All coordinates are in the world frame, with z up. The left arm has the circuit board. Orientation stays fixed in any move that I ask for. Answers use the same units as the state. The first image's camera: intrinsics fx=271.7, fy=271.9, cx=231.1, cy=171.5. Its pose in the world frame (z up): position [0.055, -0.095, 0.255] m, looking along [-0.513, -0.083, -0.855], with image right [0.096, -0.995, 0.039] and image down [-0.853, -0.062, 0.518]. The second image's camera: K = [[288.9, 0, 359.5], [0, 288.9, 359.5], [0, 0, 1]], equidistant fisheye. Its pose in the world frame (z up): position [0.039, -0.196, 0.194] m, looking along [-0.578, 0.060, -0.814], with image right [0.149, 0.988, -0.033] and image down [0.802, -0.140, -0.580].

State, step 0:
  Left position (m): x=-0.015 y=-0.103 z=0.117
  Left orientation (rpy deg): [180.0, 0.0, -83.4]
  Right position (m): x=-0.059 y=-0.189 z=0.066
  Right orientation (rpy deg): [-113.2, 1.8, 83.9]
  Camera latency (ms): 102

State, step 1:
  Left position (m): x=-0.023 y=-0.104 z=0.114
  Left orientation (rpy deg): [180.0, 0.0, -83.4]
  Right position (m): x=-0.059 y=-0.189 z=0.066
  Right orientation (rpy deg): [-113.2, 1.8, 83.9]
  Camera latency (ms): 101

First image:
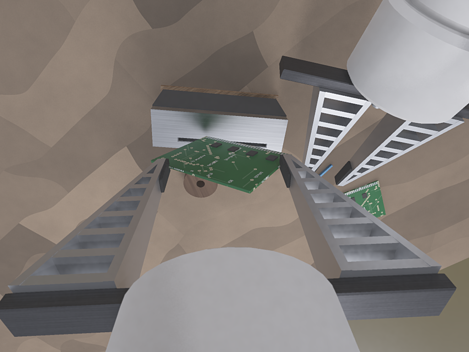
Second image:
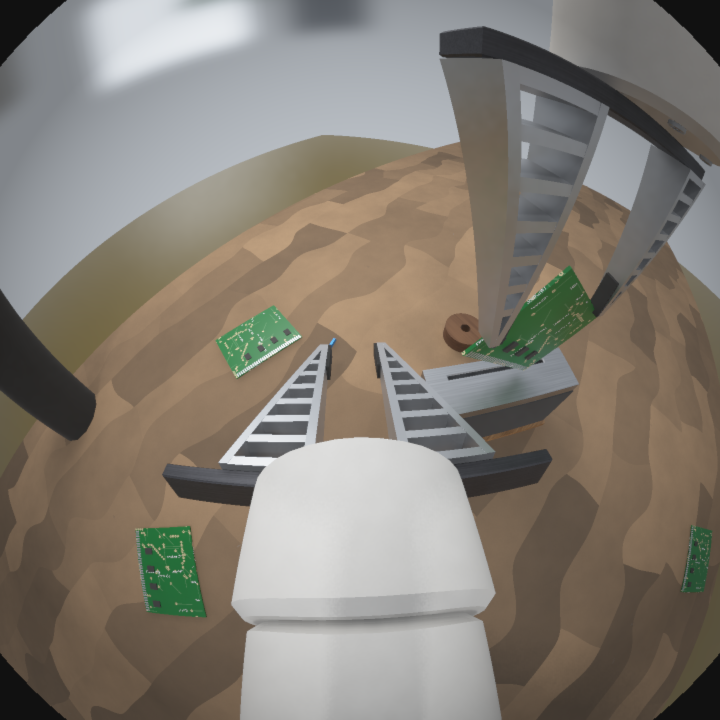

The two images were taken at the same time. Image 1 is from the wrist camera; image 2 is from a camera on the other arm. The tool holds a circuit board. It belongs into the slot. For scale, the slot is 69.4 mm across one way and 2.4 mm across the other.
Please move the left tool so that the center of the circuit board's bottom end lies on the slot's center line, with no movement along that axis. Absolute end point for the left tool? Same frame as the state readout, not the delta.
x=-0.033 y=-0.089 z=0.114

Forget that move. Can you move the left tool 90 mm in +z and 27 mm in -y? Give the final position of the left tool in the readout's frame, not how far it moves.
x=-0.023 y=-0.131 z=0.204

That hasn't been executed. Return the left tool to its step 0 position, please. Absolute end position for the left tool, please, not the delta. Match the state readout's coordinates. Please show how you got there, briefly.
Now at x=-0.023 y=-0.104 z=0.114
Move by x=0.008 y=0.001 z=0.003
x: -0.023 + 0.008 = -0.015
y: -0.104 + 0.001 = -0.103
z: 0.114 + 0.003 = 0.117
Answer: x=-0.015 y=-0.103 z=0.117
